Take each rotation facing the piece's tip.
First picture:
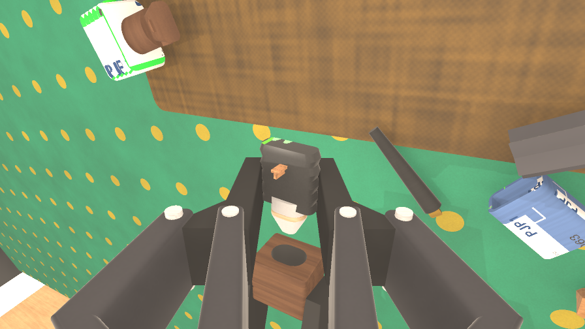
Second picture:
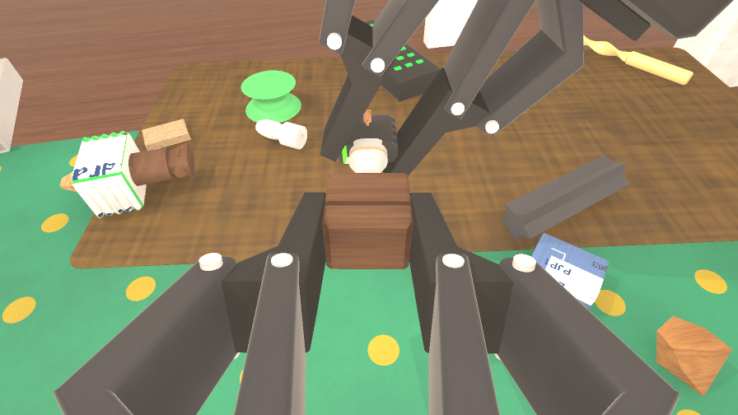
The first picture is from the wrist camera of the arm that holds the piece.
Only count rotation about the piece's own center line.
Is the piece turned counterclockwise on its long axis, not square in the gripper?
yes
